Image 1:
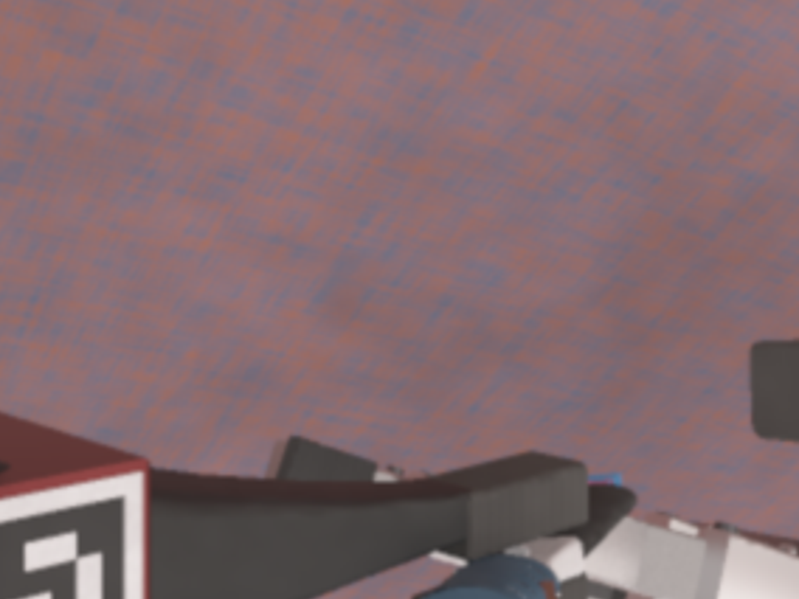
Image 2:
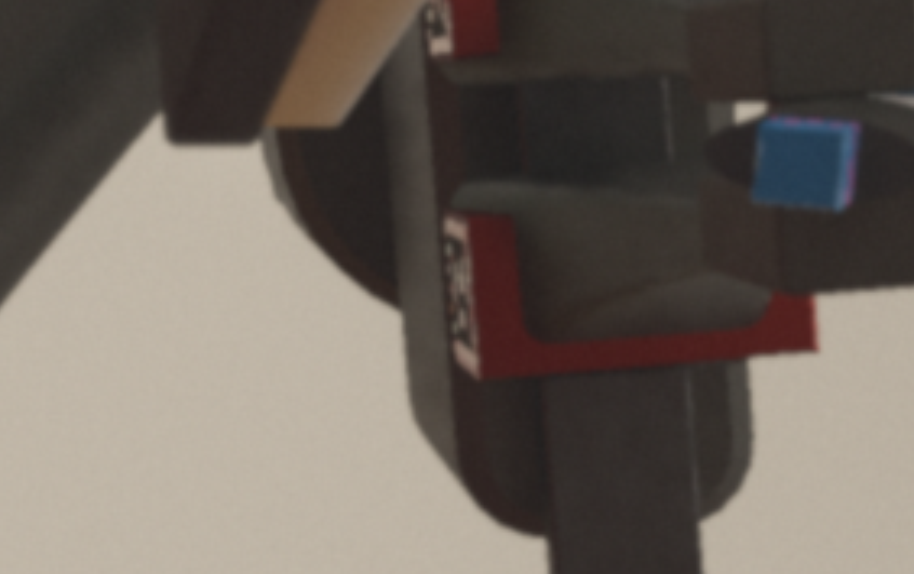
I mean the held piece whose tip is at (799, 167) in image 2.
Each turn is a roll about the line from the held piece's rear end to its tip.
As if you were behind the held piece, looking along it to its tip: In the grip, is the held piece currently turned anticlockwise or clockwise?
anticlockwise

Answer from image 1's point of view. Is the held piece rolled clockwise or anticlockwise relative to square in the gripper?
anticlockwise

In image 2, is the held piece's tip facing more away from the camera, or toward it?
toward

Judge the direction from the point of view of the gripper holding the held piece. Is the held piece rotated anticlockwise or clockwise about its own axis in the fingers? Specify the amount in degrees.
anticlockwise, 9°
